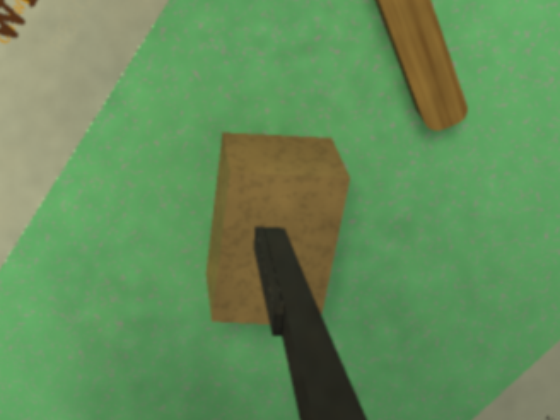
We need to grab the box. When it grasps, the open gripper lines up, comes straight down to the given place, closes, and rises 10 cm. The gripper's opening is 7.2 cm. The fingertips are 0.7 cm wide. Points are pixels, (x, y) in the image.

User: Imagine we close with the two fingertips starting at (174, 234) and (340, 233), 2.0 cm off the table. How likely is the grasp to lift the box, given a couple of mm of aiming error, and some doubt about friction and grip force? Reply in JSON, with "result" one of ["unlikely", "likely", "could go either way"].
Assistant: {"result": "likely"}
